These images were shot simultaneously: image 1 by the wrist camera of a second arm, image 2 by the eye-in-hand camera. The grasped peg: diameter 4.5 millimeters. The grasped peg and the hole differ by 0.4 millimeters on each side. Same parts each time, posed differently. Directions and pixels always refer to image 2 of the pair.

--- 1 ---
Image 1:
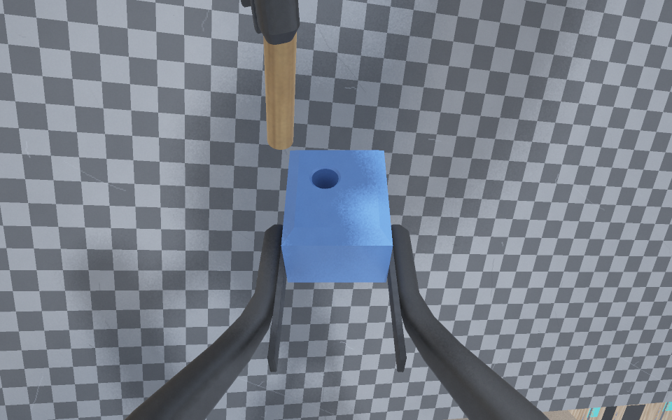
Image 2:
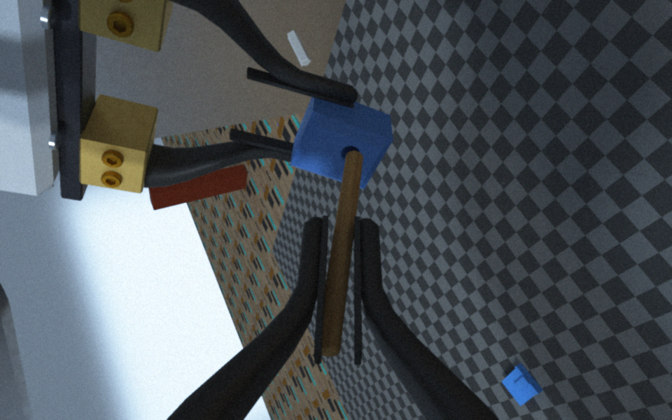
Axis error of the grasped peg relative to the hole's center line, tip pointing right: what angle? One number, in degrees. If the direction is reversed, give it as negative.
6

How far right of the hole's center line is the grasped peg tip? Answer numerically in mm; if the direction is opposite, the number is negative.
1

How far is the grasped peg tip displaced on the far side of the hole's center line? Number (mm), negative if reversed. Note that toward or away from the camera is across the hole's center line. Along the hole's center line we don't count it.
-8

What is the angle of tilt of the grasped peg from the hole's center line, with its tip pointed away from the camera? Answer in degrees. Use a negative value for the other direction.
-4
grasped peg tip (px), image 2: [354, 156]

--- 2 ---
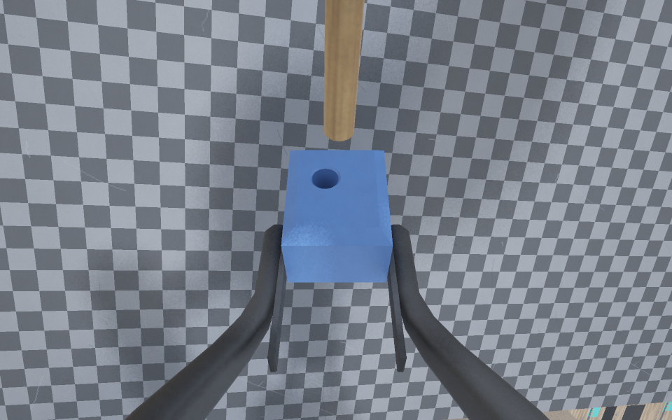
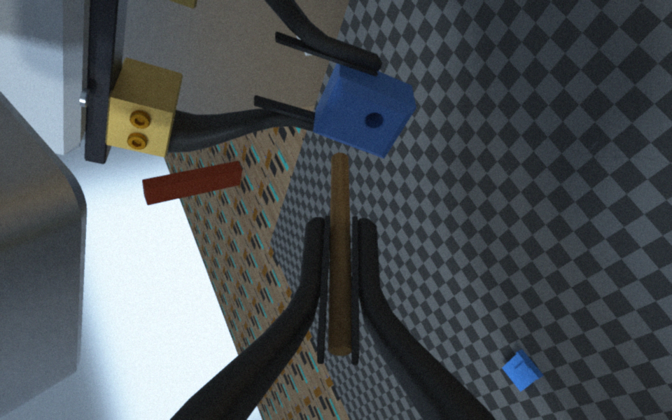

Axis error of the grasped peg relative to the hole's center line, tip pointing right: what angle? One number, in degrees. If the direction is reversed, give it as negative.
-1

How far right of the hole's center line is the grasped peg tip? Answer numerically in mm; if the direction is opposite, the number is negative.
-10

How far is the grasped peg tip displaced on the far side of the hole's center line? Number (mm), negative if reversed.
-2

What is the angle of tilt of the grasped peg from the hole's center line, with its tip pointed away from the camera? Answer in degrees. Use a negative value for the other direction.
-3
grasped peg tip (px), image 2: [339, 158]

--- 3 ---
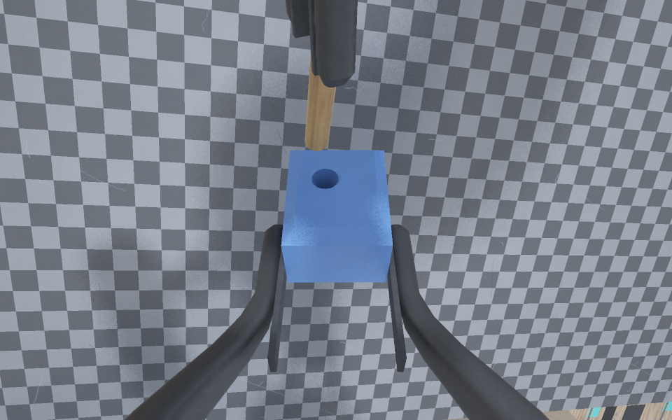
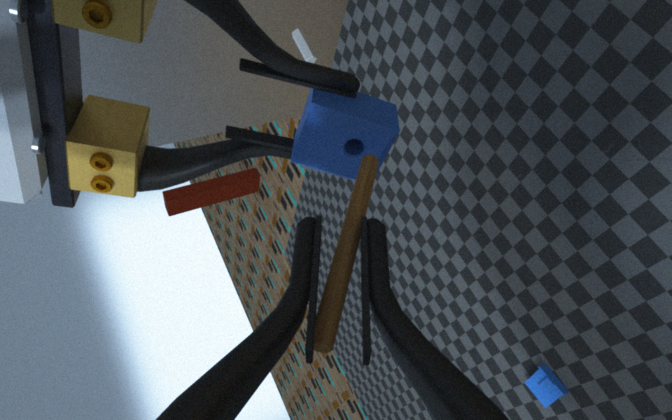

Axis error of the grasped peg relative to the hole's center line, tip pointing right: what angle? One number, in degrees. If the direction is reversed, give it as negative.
11

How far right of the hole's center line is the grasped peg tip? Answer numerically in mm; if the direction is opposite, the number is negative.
4

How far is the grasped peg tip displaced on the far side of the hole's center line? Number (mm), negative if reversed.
0

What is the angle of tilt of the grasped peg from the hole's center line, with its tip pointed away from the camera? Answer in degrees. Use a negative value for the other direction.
-2
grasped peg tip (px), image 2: [370, 160]

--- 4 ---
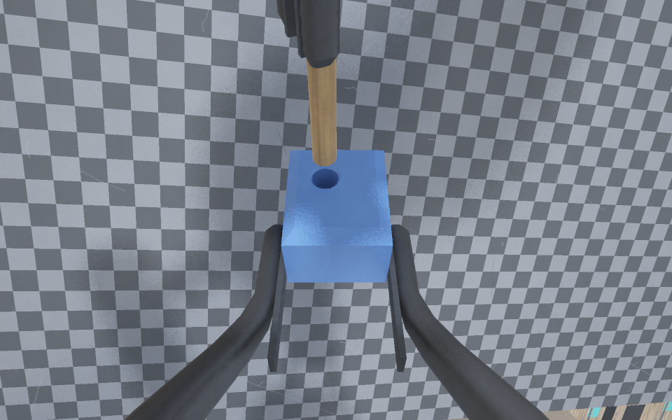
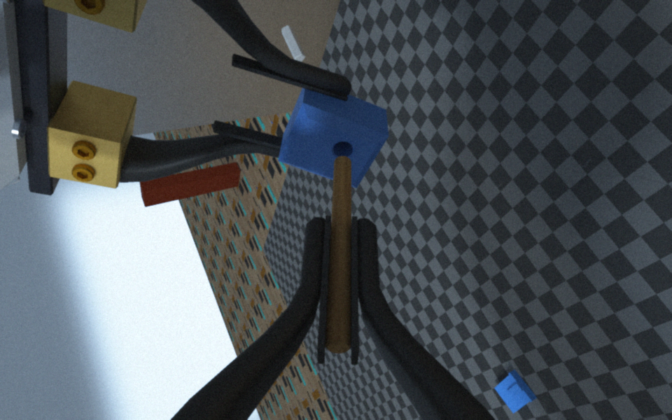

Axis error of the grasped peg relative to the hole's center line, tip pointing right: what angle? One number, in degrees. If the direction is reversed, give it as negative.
0

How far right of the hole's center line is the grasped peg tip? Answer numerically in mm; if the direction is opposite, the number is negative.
0

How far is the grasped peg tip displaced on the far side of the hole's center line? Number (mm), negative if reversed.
0

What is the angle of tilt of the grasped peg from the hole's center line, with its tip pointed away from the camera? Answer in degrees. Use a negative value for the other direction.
0
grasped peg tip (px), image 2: [342, 162]

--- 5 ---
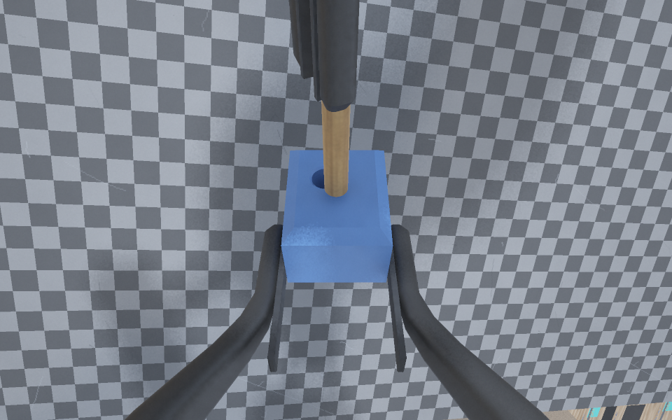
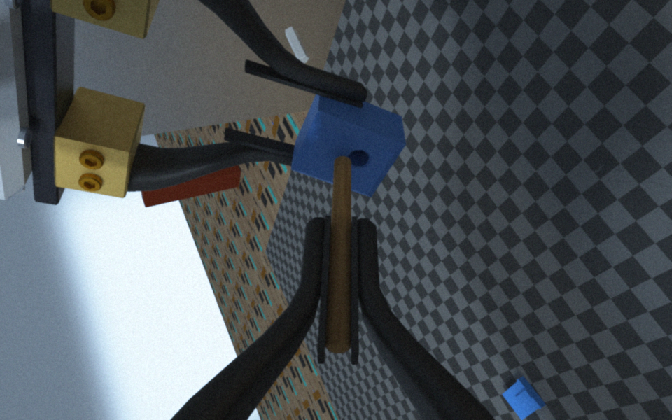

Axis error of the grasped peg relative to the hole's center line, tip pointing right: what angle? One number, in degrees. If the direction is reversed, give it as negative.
0

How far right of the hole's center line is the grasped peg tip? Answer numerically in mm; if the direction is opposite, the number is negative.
-4

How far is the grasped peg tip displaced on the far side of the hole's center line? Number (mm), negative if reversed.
1

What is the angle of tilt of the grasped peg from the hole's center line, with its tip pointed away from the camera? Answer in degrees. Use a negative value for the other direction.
0
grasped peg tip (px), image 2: [342, 162]

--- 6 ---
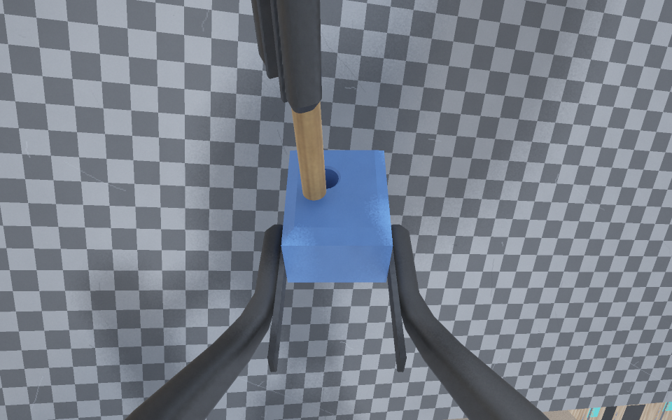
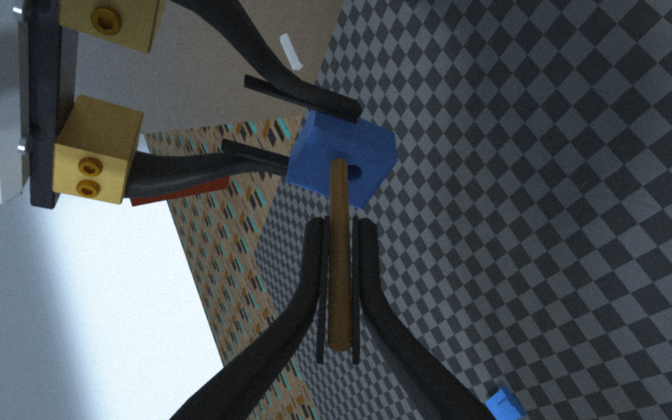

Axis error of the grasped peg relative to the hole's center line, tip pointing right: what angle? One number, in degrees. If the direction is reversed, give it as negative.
-1

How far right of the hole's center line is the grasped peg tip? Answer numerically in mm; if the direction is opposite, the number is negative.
-4

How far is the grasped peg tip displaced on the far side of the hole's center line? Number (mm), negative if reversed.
-4

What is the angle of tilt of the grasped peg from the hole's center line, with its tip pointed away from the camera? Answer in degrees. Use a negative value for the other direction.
1
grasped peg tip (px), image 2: [338, 164]
